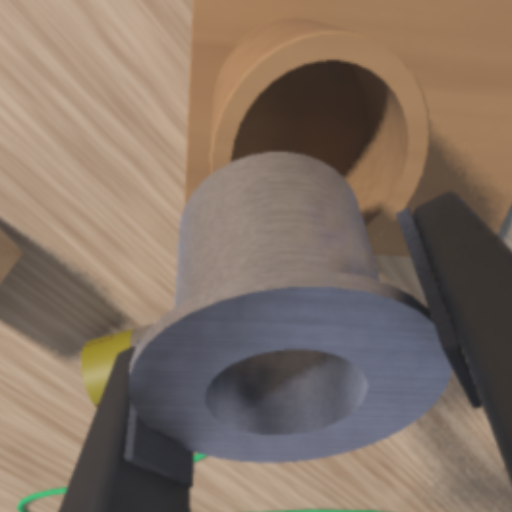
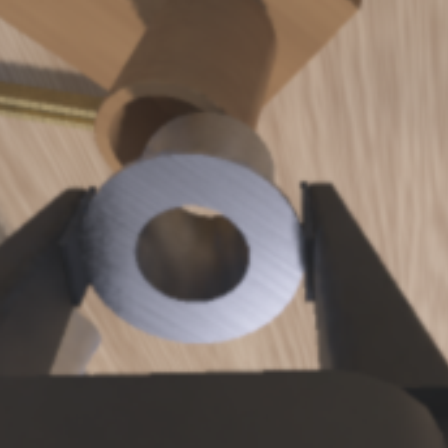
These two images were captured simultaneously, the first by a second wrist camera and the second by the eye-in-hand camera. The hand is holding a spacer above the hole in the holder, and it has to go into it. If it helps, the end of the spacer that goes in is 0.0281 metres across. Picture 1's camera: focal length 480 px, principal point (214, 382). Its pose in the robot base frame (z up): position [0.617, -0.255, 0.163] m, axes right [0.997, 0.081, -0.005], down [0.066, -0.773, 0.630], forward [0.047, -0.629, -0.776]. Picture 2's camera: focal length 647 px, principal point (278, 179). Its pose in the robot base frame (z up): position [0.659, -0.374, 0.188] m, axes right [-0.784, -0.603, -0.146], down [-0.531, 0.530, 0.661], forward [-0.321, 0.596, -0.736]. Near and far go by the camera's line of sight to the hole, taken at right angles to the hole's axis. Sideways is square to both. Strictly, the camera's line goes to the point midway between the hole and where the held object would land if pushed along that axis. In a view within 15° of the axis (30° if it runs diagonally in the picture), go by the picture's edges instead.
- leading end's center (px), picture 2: (208, 175)

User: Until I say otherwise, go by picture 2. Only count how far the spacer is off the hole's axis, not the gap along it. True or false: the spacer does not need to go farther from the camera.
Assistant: False
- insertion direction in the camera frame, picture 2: [0.15, -0.66, 0.74]

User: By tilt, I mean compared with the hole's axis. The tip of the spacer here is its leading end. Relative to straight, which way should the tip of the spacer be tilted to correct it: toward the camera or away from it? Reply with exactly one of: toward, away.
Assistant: toward

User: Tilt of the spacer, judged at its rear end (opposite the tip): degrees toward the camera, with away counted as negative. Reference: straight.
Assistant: 17°
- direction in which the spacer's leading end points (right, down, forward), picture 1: [-0.01, -0.83, 0.56]
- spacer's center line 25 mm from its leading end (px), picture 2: (195, 240)
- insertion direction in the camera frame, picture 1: [0.00, -0.63, 0.78]
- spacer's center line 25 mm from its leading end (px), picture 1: (281, 365)
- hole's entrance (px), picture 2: (169, 148)
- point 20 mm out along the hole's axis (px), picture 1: (343, 206)
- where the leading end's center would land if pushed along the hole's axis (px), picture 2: (218, 144)
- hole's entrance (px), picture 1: (318, 164)
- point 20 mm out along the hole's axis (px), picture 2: (143, 210)
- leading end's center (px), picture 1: (268, 237)

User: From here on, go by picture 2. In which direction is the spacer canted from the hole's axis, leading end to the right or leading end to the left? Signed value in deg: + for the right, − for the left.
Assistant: -3
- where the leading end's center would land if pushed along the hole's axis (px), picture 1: (263, 214)
